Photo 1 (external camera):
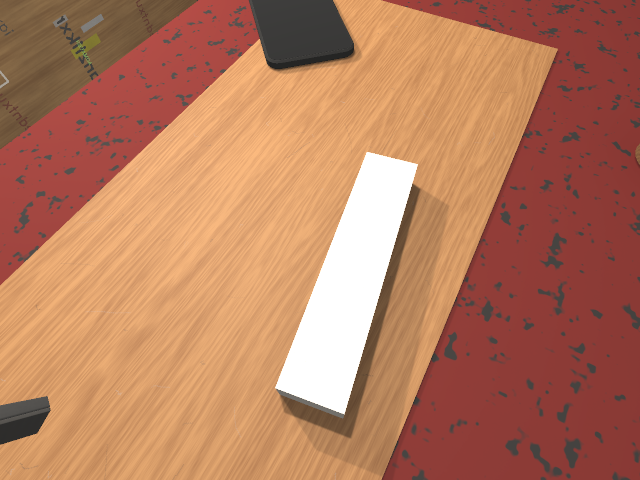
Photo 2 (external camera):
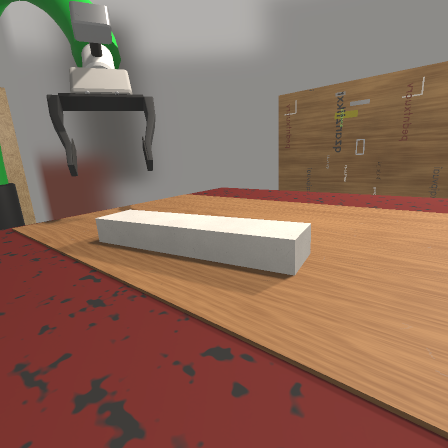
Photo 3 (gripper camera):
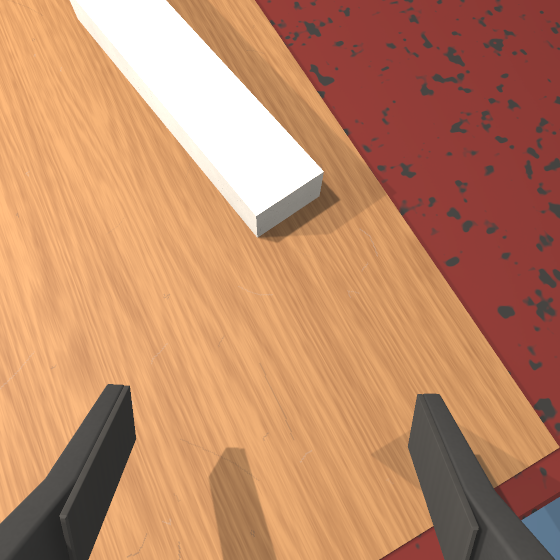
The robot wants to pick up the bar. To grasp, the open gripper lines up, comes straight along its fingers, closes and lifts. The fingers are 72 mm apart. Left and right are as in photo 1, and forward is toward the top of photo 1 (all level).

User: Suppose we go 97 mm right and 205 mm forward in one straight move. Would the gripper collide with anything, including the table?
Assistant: No.
